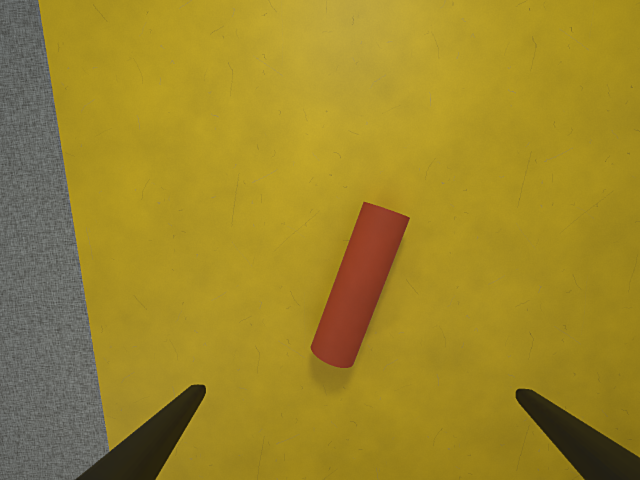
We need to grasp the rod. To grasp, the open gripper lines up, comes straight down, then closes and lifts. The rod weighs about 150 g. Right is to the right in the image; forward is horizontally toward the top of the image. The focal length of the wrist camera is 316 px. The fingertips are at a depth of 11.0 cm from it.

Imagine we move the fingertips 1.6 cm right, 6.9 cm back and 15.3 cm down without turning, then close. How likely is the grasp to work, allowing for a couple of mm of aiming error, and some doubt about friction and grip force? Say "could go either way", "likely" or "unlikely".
unlikely

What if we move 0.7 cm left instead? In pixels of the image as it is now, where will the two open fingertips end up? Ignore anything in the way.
(185, 389) and (493, 393)

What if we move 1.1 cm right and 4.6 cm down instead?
(263, 336) and (484, 338)

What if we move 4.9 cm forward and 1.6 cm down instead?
(216, 246) and (500, 246)

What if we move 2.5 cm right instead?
(275, 391) and (589, 395)

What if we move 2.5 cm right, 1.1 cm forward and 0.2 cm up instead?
(274, 362) and (596, 366)

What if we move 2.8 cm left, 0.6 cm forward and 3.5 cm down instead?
(176, 333) and (409, 334)

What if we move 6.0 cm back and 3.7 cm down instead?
(240, 459) and (461, 464)
